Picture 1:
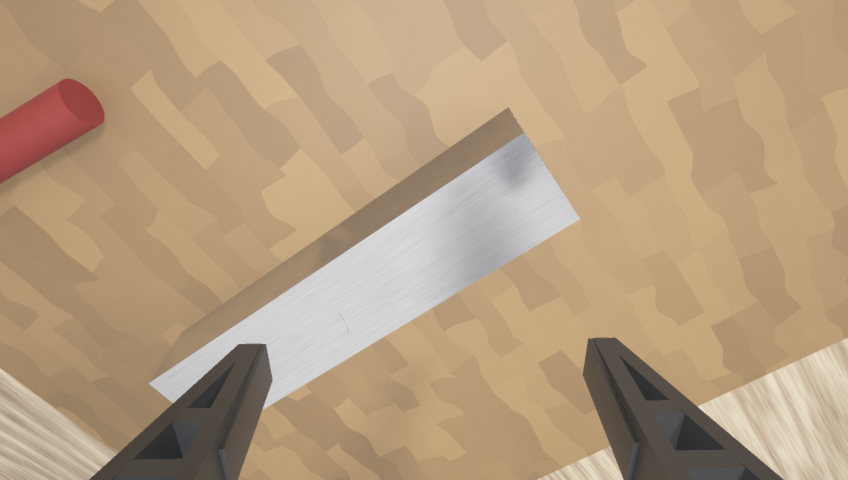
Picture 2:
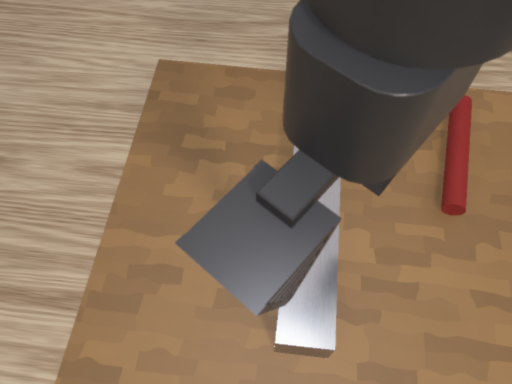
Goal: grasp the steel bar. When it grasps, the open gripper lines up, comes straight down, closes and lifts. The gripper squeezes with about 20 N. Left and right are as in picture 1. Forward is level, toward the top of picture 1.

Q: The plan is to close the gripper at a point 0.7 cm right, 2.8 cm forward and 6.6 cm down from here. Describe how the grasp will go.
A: It slips out as the fingers close.
